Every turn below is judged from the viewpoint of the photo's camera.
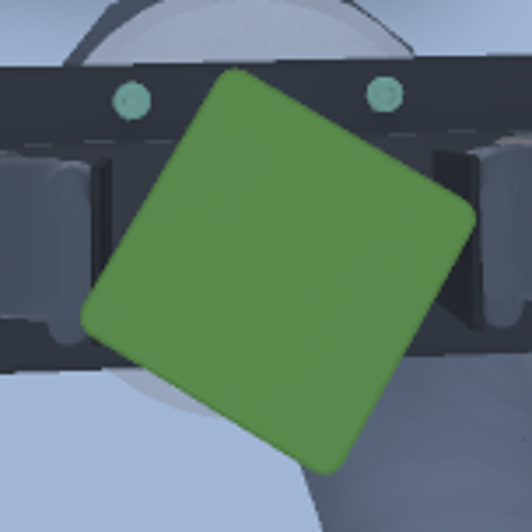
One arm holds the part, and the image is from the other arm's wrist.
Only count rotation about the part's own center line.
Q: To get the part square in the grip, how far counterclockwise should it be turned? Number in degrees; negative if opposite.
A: 32.0

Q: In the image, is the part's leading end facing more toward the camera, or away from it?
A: Toward
